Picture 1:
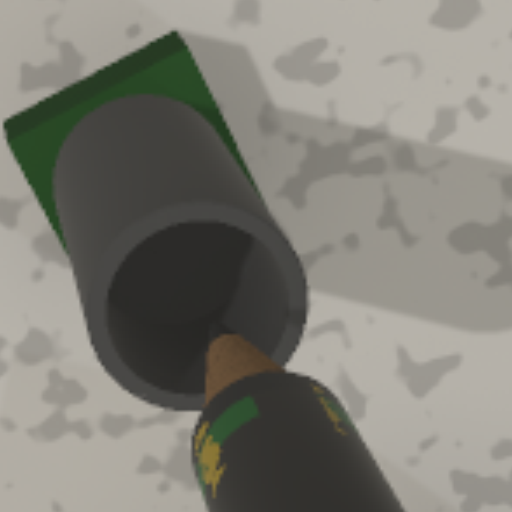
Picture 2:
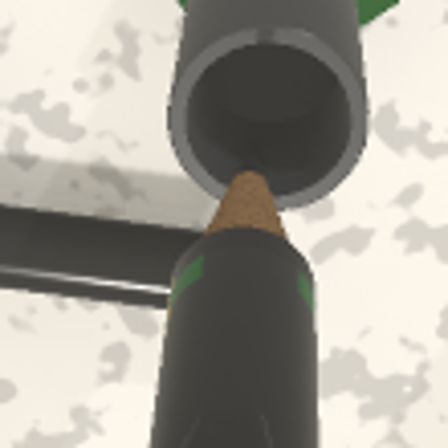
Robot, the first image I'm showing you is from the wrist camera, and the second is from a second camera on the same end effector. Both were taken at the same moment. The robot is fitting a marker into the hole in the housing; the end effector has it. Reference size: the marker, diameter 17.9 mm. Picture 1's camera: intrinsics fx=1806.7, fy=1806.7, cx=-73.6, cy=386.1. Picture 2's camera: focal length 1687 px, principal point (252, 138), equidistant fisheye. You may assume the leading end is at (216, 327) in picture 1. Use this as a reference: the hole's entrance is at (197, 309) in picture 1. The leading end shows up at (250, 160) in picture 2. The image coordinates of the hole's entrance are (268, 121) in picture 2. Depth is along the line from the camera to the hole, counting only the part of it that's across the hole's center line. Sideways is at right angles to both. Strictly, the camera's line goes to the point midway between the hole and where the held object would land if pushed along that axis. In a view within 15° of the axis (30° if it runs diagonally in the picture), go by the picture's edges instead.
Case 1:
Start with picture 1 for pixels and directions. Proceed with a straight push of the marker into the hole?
Yes. It's lined up and straight, so guide it straight in.
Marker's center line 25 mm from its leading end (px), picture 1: (248, 396)
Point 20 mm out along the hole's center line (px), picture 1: (219, 358)
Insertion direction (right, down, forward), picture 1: [0.00, -0.36, 0.93]
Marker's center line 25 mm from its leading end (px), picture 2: (246, 236)
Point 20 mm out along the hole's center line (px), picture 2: (266, 175)
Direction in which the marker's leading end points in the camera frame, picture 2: [0.02, -0.39, 0.92]
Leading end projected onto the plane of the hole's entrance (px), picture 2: (252, 121)
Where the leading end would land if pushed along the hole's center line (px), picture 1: (200, 293)
